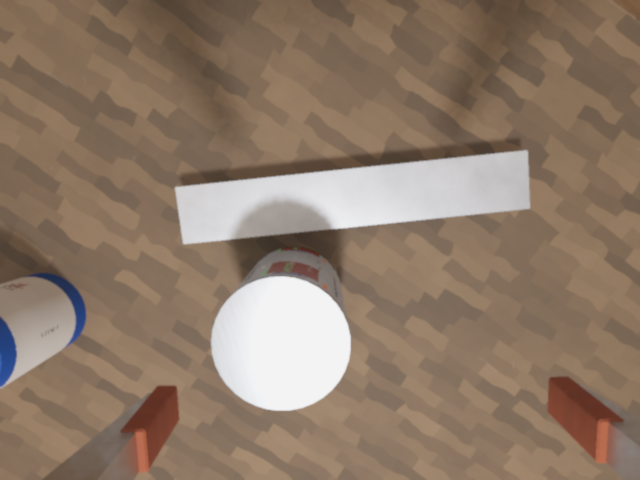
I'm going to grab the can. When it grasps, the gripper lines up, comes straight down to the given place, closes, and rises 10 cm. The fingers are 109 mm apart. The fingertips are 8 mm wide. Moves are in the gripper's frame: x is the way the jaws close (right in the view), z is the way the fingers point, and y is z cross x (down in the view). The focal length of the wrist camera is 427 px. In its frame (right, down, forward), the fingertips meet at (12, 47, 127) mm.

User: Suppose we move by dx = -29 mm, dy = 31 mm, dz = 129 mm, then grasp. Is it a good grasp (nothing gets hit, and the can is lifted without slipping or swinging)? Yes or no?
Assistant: Yes
